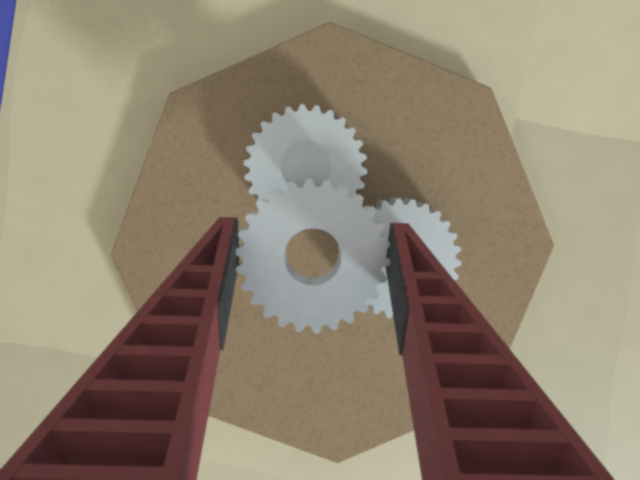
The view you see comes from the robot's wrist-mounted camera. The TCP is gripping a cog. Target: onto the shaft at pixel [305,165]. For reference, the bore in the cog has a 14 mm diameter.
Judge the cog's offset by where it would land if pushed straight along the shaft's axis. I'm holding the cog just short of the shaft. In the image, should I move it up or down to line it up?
up

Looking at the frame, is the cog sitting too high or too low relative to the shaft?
Too low

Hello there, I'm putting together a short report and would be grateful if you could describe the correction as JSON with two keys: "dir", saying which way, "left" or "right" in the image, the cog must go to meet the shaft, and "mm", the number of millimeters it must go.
{"dir": "left", "mm": 1.8}
